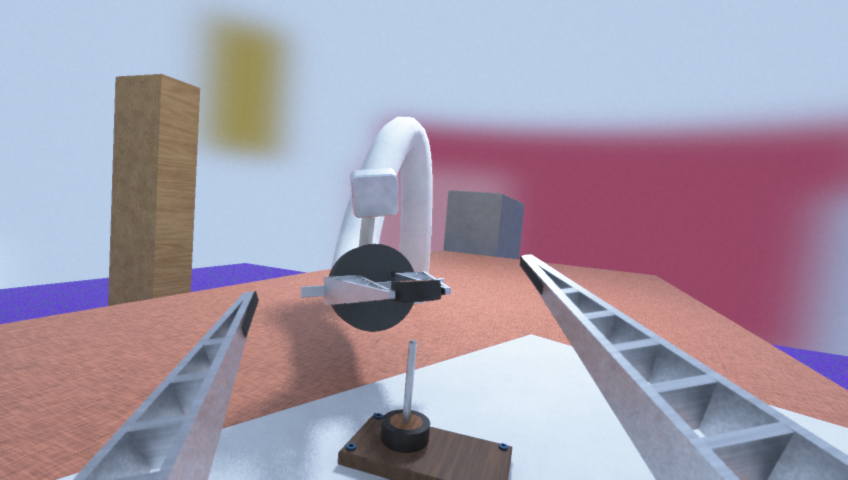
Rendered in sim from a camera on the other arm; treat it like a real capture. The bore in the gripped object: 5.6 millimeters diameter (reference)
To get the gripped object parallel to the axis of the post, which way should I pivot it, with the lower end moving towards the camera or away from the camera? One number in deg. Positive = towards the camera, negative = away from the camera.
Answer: -7.6
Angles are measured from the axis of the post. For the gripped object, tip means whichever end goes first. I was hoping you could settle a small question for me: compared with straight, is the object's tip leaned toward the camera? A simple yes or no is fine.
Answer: Yes
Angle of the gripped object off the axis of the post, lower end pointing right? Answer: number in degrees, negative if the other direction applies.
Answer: 7.5
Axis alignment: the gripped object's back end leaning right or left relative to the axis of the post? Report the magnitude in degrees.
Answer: left, 7.5 degrees
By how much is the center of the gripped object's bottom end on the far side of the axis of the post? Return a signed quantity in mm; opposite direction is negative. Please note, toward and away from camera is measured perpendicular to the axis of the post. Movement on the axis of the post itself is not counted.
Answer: -1.2
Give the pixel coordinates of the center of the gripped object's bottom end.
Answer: (416, 300)
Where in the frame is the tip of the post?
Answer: (412, 340)
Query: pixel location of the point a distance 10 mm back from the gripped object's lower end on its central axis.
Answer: (415, 284)
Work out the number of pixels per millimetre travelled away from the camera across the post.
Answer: 0.5
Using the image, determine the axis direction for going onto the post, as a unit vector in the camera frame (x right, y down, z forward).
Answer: [-0.08, 0.99, 0.07]
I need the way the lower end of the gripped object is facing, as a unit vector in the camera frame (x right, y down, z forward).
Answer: [0.05, 1.00, -0.07]
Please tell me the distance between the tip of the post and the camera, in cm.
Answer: 26.1 cm
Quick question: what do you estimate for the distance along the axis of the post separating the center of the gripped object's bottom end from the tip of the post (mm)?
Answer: 26.0 mm
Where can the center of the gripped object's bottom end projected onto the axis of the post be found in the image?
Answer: (416, 299)
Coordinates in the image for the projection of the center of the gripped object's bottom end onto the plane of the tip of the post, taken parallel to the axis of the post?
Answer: (413, 341)
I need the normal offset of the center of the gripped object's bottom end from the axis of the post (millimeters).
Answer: 1.2 mm
